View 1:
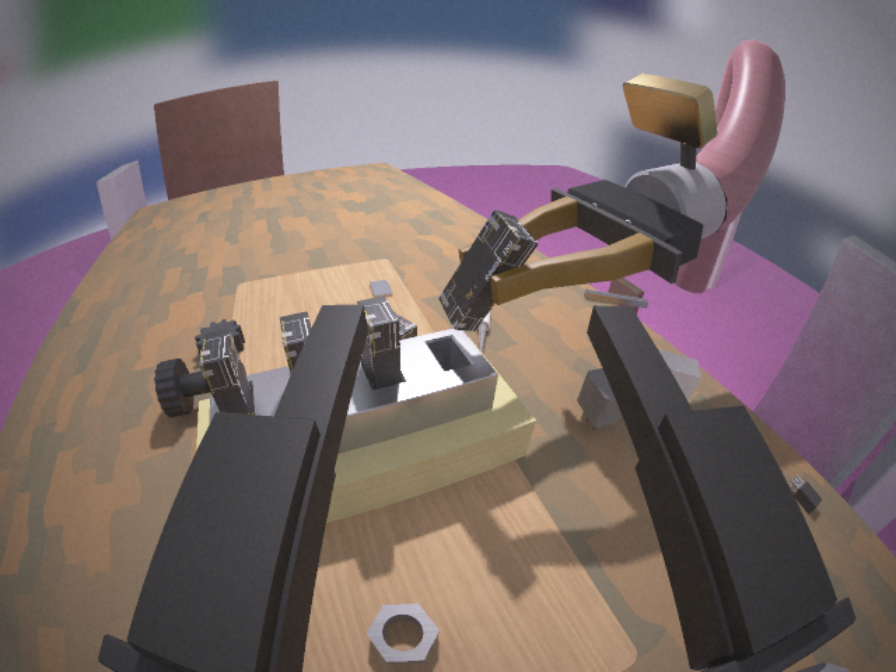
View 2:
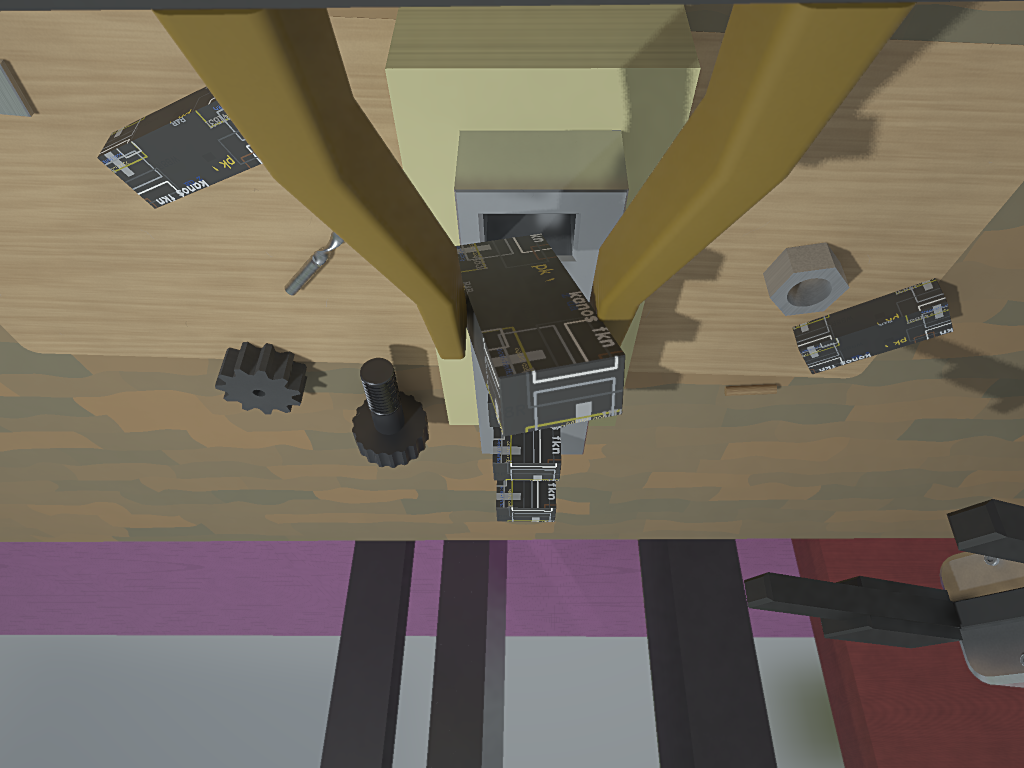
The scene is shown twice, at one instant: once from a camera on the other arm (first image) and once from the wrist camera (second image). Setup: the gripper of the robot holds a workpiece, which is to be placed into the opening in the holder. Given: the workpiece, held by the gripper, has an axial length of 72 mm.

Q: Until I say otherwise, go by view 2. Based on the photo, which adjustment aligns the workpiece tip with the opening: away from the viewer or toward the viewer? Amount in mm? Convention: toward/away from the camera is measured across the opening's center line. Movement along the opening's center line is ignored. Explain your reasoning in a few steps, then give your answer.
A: View 2: tip at (497, 264), opening at (529, 238)
View 1: tip at (456, 315), opening at (448, 352)
Let g be the gap along the axis, d the offset away from view 2's camera, and s the offset to the right in view 2
s ≈ -10.0 mm
In view 2 it looks 7.9 mm out along the axis: 0.68 g + 0.73 d + 0.02 s = 7.9
In view 1 it looks 24.3 mm out along the axis: 0.78 g - 0.27 d - 0.56 s = 24.3
Solving: g = 21.0 mm, d = -8.5 mm
Answer: 8.5 mm away

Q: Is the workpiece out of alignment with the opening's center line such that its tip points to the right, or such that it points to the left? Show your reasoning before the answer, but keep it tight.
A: Tip at (497, 264)
50 mm back along its center line: (538, 346)
If it were straight, that would be at (492, 400)
The difference has a component of 44.8 px to the right
At about 3.88 px/mm, that's 44.8 / 3.88 = 11.5 mm
Its back end leans asin(11.5 / 50) = 13° that way, so its tip points to the left
Answer: Left

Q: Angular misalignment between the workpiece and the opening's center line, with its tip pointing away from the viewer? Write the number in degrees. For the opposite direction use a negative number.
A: 21

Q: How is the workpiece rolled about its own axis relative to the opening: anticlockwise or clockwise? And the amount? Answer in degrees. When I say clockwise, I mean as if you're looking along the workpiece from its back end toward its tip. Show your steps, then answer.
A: Across its tip, its midline runs from (452, 271) to (541, 258)
Matched to the opening, that would run from (452, 271) to (541, 258)
So it's rolled about 0°
Answer: 0 deg
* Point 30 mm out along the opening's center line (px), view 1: (451, 313)
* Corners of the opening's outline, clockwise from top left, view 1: (426, 341), (451, 336), (472, 362), (445, 369)
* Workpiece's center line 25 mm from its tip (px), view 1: (475, 286)
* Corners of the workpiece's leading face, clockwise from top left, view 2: (449, 246), (541, 233), (542, 281), (455, 295)
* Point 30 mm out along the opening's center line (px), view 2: (529, 305)
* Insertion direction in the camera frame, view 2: [0.01, -0.83, 0.56]
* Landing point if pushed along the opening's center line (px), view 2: (499, 218)
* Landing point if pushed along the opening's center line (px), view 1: (454, 340)

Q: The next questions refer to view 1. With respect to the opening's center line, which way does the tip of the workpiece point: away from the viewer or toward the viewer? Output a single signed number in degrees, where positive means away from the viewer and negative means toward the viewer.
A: 3

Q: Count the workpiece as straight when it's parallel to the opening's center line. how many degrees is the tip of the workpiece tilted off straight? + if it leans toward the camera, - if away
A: -3°

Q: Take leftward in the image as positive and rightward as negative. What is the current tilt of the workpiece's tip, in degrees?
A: 25°

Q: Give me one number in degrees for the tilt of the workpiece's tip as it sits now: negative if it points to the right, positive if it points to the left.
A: +25°
